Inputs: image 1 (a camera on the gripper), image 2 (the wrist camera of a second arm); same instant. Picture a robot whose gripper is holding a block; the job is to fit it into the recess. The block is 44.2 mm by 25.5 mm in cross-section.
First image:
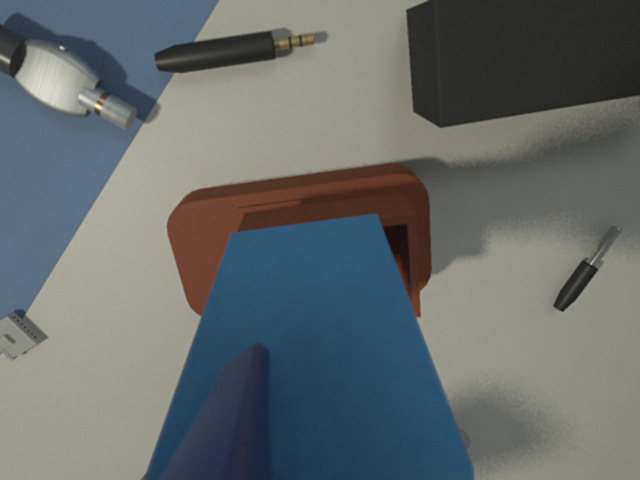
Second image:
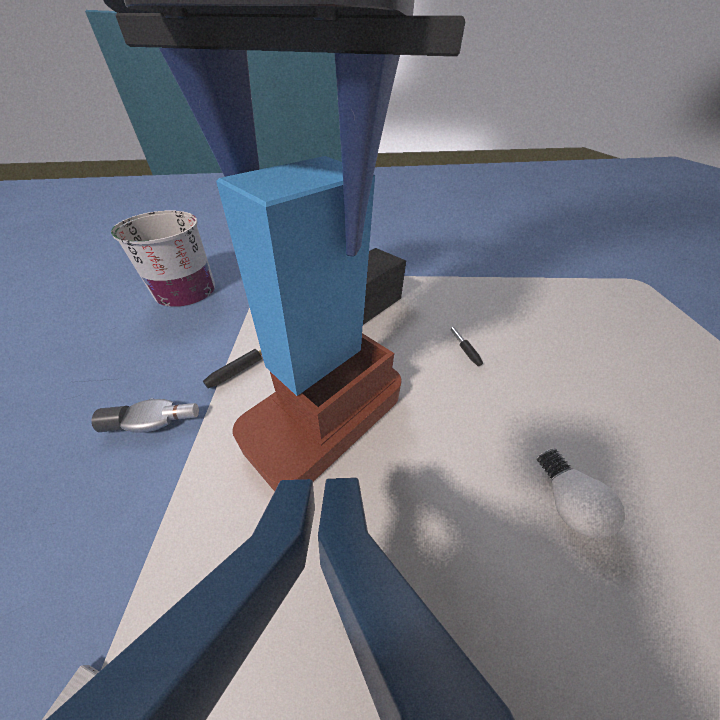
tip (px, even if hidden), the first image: (309, 259)
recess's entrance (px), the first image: (331, 278)
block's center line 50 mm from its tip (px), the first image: (311, 369)
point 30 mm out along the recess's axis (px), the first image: (337, 332)
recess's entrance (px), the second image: (334, 362)
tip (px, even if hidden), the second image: (314, 359)
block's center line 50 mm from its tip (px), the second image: (308, 277)
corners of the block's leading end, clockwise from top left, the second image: (268, 368), (329, 330), (358, 351), (297, 395)
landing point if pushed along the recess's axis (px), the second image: (315, 360)
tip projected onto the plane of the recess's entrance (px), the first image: (309, 258)
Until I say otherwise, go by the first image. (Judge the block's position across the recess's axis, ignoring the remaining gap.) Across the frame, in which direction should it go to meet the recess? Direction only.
right
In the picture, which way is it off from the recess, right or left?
left
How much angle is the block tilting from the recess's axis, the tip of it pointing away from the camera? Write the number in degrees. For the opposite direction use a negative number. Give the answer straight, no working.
-2.7
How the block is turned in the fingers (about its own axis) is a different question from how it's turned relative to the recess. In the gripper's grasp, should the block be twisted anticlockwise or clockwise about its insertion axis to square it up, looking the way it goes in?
Anticlockwise
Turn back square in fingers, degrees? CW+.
-28.8°
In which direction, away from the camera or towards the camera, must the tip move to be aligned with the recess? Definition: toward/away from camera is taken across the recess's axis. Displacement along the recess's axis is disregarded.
away
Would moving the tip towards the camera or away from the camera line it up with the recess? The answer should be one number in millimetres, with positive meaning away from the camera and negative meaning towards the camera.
+8
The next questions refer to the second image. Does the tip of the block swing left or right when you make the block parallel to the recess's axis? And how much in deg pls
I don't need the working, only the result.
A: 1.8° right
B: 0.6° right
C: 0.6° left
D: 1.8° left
A
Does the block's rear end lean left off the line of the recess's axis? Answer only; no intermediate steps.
no
